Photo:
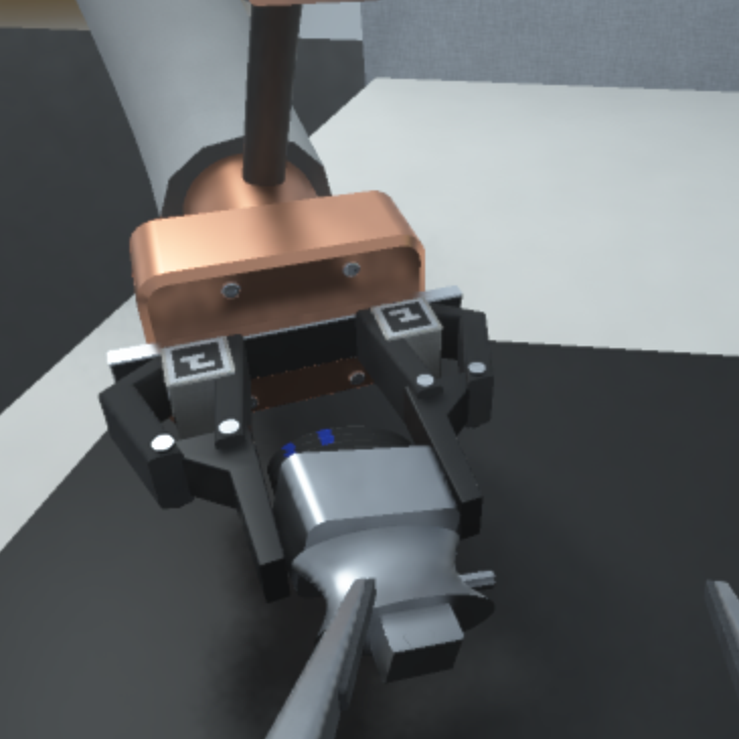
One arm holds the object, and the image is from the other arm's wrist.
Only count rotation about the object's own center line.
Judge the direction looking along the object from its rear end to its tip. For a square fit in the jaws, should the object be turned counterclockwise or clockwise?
clockwise
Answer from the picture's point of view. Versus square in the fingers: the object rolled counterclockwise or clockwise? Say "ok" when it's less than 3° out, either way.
clockwise
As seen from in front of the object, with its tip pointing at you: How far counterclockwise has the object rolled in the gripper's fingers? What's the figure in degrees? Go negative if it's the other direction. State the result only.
-15
